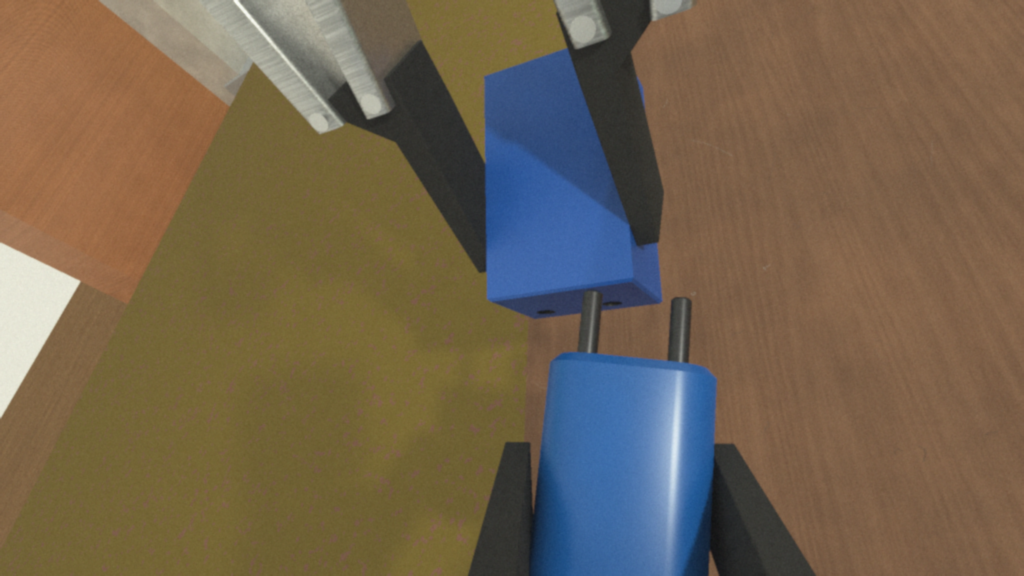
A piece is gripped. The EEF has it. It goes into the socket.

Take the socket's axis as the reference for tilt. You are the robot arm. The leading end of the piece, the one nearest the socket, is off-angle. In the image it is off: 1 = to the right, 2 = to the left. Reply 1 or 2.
1
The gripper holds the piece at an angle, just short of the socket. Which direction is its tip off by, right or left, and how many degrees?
Right, 8.5 degrees
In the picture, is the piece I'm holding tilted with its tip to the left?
No
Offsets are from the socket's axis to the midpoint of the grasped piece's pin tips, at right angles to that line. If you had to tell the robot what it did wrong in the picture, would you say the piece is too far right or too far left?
I'd say it's too far right.
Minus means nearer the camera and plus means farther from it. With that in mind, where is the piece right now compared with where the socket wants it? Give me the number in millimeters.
-27.5 mm
